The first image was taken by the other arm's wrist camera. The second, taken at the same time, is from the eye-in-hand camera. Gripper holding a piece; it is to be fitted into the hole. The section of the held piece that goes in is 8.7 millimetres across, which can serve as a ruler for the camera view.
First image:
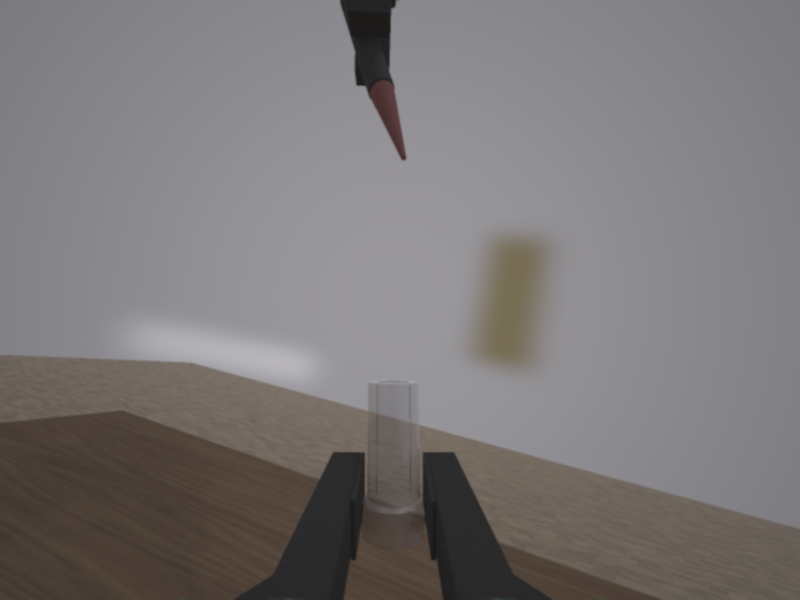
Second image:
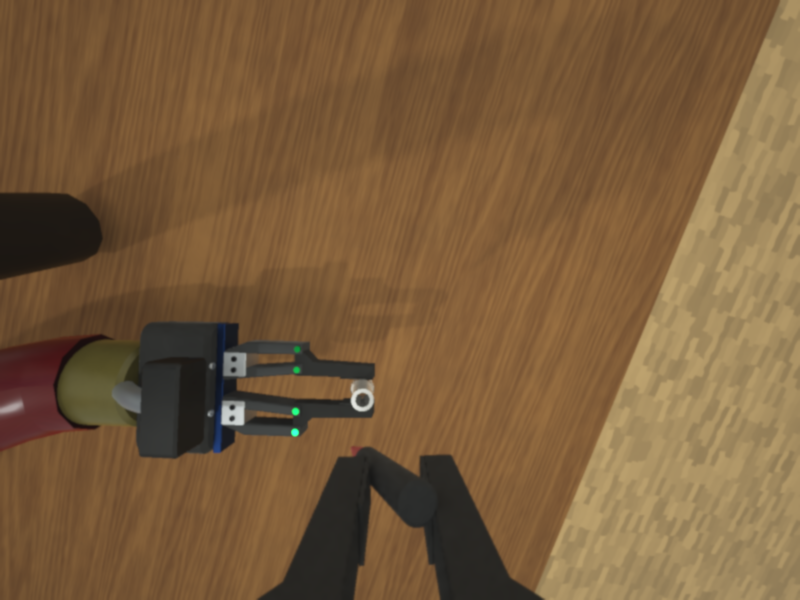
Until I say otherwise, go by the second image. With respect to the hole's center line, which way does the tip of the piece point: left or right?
left
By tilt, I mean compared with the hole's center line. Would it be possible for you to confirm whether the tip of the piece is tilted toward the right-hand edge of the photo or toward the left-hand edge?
It is tilted toward the left-hand edge.
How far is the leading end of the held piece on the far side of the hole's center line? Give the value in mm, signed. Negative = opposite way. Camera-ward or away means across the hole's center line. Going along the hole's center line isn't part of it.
3.2
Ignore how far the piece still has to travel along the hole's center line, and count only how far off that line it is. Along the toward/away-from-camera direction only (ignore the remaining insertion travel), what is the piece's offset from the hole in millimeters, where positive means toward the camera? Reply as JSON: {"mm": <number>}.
{"mm": -3.2}
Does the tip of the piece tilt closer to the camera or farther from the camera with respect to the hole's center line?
farther
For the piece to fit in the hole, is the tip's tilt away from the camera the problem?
Yes
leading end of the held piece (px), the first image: (403, 158)
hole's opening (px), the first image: (393, 381)
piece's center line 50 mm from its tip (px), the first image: (369, 54)
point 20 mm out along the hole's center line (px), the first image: (393, 313)
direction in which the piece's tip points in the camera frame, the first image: [0.24, 0.91, -0.35]
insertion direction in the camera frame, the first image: [0.00, 0.99, -0.17]
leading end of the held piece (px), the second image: (352, 448)
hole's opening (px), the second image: (362, 400)
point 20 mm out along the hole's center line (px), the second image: (362, 409)
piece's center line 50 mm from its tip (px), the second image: (380, 471)
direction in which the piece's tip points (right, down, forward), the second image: [-0.29, 0.27, 0.92]
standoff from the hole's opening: 68.3 mm
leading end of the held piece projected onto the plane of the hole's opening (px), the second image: (354, 405)
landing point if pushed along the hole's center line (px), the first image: (405, 383)
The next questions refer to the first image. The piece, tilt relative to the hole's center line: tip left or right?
right
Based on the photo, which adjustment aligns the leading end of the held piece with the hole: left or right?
left
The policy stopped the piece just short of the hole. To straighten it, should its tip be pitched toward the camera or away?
Its tip should be pitched away from the camera.
